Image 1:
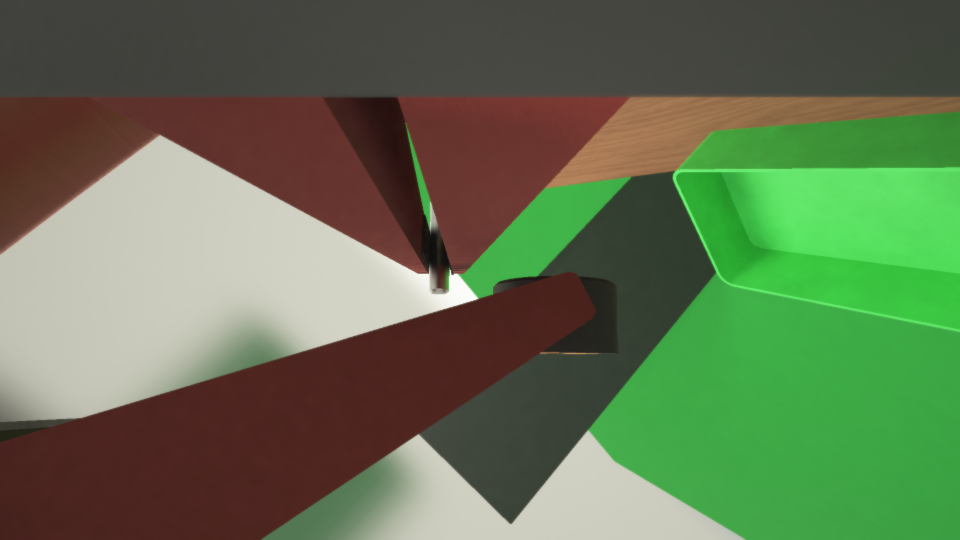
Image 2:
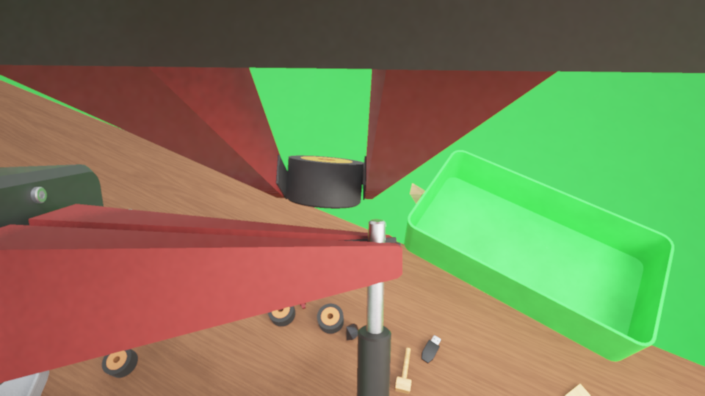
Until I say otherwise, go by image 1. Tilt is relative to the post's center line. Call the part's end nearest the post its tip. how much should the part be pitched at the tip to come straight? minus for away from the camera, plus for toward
-4°

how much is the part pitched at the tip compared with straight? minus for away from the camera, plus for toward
+4°

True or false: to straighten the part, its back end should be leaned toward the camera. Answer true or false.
true

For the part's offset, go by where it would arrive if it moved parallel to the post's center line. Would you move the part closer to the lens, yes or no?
No

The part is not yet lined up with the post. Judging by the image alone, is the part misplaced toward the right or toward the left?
Toward the right

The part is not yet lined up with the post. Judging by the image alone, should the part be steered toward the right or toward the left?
Toward the left

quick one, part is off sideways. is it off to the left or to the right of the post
to the right
